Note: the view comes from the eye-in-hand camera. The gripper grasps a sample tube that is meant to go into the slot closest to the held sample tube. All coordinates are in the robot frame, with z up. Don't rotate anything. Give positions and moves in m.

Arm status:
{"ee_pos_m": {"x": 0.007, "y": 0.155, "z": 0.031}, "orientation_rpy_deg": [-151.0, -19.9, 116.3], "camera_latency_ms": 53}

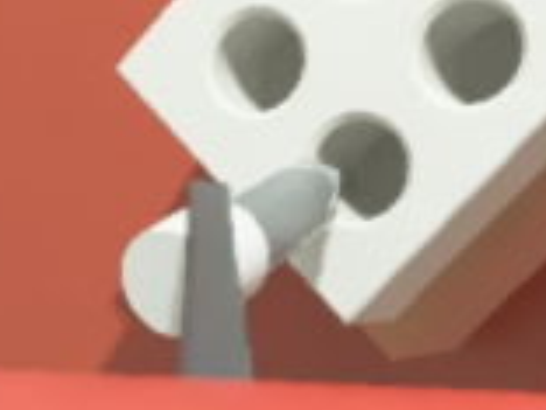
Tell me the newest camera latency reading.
53 ms
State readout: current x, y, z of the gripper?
{"x": 0.007, "y": 0.155, "z": 0.031}
